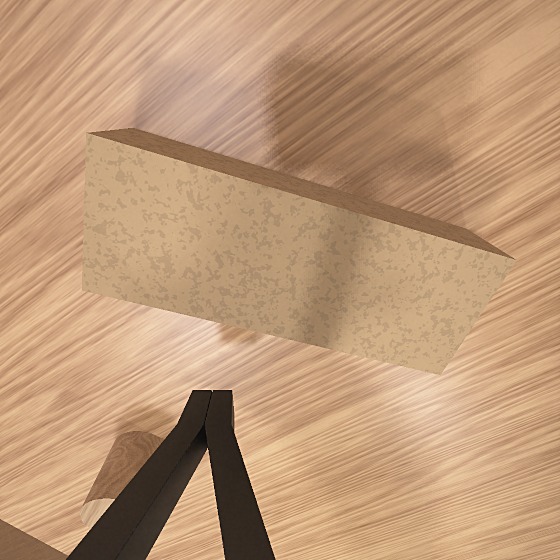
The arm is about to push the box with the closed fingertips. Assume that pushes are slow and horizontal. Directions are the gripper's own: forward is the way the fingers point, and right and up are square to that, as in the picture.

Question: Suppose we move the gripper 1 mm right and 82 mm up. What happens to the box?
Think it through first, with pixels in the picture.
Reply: The push goes from [213, 402] to [195, 227].
In the picture, it goes mostly up.
The center of mass is at [292, 256]. Projected to the push's height, it's at [294, 270].
The push's line passes left of the center of mass.
Pushing up, left of the center of mass, turns it clockwise.
Answer: It slides, and turns clockwise by about 30° (seen from above).

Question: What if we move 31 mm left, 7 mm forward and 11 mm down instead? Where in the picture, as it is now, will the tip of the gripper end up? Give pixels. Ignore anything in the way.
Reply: [154, 407]

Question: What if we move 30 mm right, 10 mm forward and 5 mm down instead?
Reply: [279, 392]

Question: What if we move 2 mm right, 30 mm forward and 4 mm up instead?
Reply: [226, 353]

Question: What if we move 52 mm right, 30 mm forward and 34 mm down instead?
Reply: [318, 405]

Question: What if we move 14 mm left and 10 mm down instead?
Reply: [185, 418]

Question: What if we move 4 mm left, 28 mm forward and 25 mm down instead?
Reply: [218, 396]
